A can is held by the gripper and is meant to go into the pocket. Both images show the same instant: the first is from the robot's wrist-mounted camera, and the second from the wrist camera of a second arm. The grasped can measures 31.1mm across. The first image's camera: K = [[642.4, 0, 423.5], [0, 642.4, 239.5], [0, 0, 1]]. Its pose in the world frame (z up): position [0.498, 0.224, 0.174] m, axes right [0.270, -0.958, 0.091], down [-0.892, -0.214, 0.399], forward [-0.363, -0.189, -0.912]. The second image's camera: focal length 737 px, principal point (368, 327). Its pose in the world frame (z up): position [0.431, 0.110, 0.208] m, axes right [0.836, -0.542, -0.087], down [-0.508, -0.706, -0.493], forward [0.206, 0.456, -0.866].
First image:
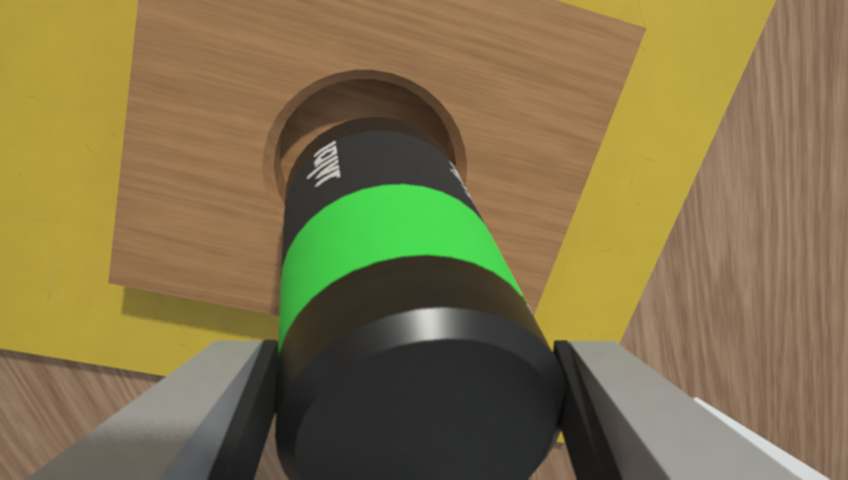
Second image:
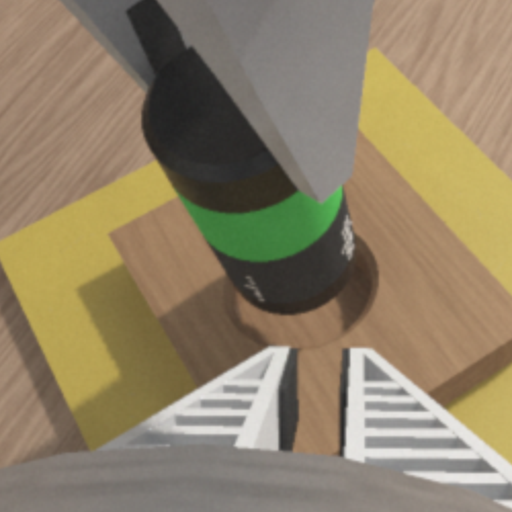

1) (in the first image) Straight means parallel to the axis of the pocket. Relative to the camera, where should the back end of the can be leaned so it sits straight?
Toward the camera

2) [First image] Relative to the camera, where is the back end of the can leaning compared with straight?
Away from the camera

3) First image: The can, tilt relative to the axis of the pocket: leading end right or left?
Left

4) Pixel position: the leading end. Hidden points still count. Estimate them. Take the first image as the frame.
(372, 195)

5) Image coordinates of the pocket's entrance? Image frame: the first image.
(366, 173)

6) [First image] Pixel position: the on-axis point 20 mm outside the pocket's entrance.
(367, 209)

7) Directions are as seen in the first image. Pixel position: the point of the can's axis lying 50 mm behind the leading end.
(415, 383)

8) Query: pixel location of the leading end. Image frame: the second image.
(294, 259)

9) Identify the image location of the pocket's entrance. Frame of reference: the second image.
(300, 281)

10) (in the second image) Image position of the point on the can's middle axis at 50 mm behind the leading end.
(240, 130)

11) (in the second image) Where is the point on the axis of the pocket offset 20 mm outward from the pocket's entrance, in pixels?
(286, 234)

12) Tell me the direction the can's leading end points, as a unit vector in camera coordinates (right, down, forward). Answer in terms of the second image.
[0.10, 0.38, 0.92]

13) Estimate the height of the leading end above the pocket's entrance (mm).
11.5 mm

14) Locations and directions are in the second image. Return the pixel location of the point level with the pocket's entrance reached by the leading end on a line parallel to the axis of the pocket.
(301, 285)

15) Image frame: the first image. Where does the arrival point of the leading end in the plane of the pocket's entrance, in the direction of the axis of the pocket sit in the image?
(371, 176)

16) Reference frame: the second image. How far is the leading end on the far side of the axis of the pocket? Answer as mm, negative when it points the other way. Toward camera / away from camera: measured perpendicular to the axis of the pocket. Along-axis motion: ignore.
-1.2
